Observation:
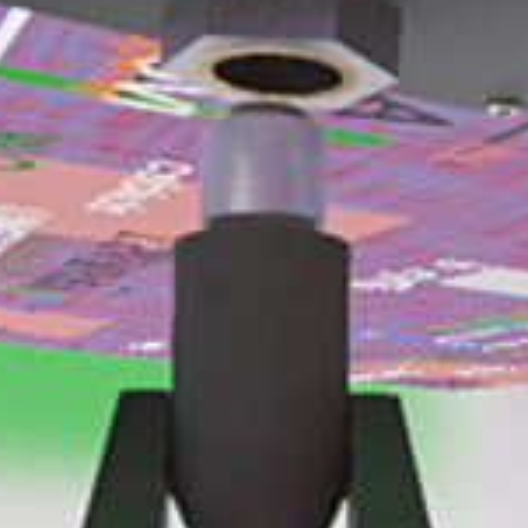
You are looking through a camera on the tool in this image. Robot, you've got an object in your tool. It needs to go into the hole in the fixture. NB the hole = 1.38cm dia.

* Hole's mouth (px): [277, 75]

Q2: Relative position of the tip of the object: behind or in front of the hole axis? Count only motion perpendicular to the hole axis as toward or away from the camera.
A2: Behind
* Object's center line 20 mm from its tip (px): [261, 302]
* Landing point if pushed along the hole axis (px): [266, 87]
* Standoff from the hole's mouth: 2.9 mm
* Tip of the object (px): [264, 114]

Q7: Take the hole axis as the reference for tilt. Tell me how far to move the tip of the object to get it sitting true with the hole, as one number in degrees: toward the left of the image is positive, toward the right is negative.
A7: -3°

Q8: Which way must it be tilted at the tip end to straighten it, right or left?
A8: right
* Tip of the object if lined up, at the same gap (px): [275, 103]
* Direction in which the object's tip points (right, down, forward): [0.01, -1.00, 0.07]
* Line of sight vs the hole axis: 72°
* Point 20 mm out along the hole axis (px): [264, 268]
